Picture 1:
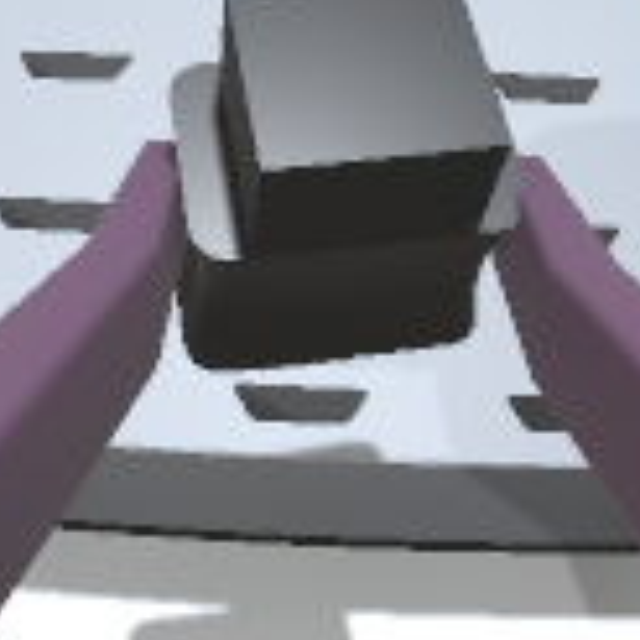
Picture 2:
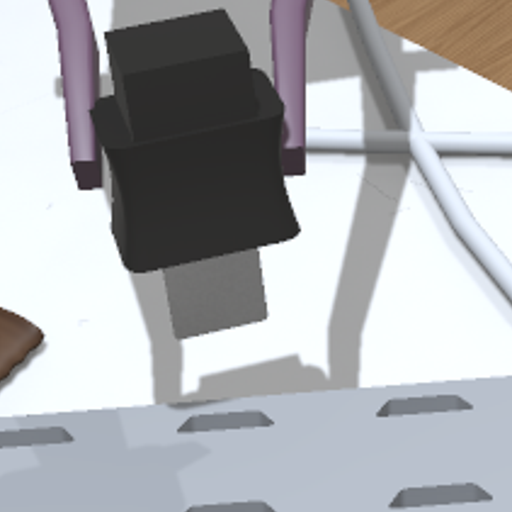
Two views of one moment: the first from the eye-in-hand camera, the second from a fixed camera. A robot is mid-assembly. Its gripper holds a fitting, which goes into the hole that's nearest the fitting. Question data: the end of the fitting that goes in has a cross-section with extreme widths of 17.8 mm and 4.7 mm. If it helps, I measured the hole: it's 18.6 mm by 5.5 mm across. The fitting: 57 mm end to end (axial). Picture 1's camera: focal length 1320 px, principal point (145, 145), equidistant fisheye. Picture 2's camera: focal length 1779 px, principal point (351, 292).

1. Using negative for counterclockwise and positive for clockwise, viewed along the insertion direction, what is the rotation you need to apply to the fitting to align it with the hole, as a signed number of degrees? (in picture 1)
+12°
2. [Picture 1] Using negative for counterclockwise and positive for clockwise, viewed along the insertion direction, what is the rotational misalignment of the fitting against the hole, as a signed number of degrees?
-12°
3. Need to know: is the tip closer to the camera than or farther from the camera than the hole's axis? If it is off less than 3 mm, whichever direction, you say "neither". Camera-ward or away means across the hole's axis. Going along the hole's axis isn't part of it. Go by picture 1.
neither
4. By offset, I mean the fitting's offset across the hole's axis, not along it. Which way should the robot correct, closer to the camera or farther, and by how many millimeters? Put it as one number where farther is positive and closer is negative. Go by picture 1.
+2 mm
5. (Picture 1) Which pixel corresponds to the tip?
(302, 349)
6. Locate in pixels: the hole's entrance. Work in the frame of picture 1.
(300, 404)
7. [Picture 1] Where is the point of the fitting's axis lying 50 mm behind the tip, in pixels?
(355, 109)
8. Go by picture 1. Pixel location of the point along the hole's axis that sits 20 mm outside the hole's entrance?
(309, 341)
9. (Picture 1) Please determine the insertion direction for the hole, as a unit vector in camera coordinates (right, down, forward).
[0.05, 0.56, 0.82]
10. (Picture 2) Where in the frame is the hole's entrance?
(225, 421)
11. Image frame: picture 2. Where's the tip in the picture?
(219, 324)
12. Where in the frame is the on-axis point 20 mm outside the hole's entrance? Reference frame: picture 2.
(215, 332)
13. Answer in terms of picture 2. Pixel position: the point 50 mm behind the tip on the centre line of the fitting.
(180, 77)
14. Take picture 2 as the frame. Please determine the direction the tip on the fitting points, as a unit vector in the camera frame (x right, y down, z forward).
[0.10, 0.85, 0.52]
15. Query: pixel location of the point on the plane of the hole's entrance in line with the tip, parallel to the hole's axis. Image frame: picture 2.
(229, 416)
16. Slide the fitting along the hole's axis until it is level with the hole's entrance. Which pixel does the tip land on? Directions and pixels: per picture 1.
(294, 414)
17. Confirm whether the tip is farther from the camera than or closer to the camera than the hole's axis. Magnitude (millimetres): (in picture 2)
farther, 1 mm
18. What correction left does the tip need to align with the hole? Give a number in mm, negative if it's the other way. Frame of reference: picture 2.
1
